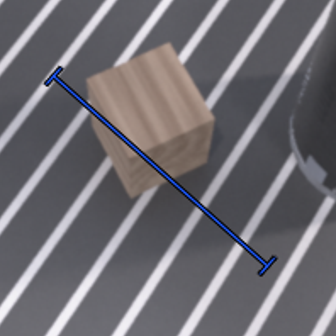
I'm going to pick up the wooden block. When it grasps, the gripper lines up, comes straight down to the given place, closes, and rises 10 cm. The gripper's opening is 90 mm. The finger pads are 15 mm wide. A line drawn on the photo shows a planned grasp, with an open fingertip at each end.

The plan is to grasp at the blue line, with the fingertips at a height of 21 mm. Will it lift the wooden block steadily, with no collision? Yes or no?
Yes
